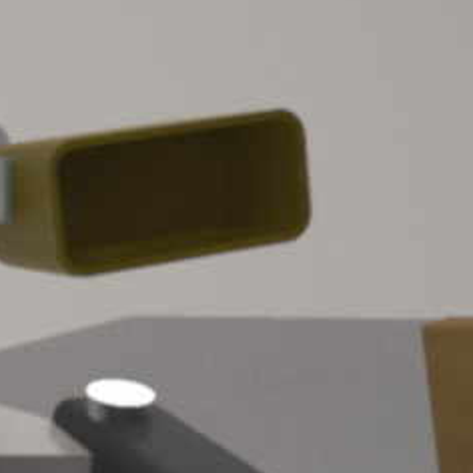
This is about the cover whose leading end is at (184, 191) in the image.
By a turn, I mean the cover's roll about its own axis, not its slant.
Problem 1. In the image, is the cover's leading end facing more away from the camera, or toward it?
Toward
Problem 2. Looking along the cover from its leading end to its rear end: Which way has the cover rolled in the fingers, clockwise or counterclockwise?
Counterclockwise
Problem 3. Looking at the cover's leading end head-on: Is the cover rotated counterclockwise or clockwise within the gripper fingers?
Counterclockwise
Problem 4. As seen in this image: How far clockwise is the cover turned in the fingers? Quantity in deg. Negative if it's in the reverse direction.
-8
